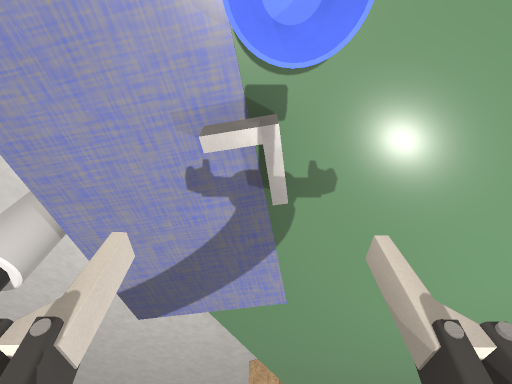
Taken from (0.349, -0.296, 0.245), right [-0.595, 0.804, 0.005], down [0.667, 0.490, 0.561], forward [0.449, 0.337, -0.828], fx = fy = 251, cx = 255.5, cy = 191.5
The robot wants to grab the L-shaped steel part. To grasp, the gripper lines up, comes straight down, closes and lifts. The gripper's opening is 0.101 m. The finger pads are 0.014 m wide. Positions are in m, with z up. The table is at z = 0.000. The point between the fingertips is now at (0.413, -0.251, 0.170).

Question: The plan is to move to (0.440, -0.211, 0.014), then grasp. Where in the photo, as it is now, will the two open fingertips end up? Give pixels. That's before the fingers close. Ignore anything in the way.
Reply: (219, 165) and (316, 167)

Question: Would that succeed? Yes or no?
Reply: Yes
